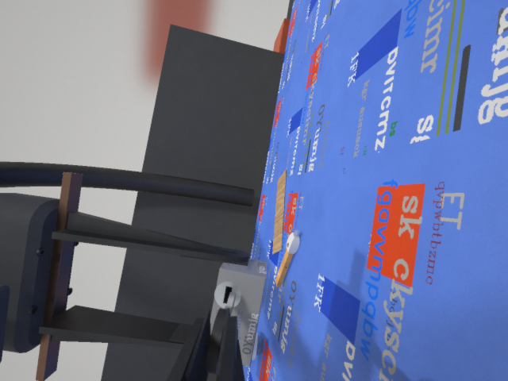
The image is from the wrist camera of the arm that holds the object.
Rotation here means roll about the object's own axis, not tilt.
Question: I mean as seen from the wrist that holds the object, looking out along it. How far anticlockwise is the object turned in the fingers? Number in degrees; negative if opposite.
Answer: -11
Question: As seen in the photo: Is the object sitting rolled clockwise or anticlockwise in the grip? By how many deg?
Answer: Clockwise, 11°
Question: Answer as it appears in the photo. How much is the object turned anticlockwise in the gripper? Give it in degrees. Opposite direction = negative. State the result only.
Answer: -11
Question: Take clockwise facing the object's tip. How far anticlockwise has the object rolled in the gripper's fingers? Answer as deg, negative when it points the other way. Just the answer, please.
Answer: +11
